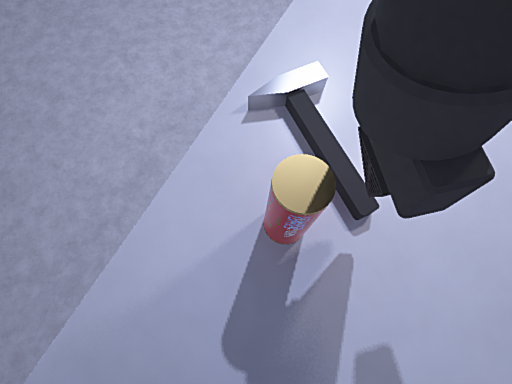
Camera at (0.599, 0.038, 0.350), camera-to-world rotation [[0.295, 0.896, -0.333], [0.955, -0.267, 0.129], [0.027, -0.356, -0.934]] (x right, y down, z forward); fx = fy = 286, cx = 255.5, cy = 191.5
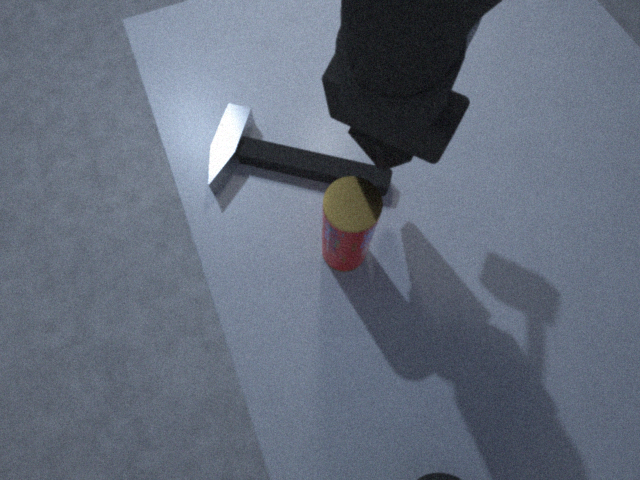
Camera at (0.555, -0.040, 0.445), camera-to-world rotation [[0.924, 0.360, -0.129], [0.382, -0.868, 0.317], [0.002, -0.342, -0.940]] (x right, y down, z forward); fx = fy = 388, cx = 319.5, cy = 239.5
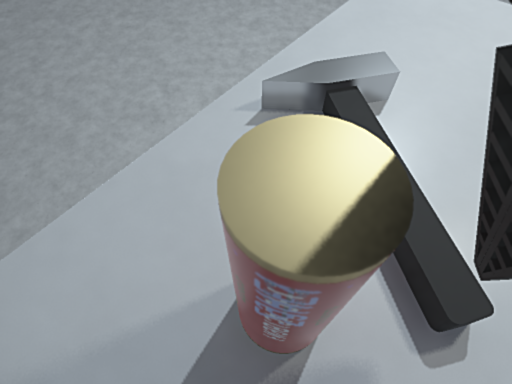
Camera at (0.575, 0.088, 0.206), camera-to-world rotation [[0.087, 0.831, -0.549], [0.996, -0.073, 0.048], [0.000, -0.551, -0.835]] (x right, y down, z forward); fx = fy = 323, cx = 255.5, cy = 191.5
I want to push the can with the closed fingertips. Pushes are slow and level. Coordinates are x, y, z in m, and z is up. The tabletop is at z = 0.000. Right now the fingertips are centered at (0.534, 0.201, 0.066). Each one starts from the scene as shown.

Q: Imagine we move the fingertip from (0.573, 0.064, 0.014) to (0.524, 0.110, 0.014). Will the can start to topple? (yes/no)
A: no

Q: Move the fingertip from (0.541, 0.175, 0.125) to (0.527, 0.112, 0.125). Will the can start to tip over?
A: Yes

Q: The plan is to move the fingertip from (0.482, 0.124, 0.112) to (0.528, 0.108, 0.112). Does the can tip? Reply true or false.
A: true

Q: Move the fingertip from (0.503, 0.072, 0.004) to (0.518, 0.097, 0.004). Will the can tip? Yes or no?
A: No

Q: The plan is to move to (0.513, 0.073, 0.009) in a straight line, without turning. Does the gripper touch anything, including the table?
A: Yes.
